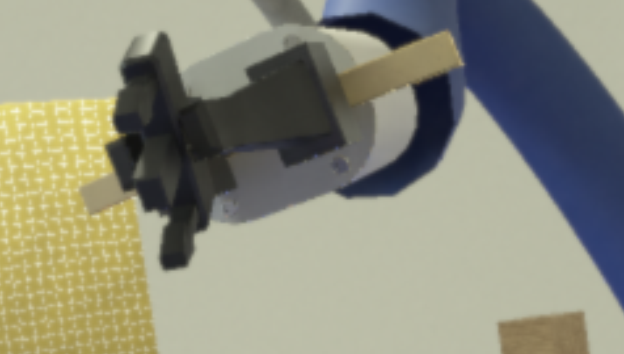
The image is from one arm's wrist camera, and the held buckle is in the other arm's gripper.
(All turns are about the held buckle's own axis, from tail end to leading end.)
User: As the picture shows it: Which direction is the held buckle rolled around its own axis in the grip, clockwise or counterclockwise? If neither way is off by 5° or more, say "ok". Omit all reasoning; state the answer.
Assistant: Clockwise
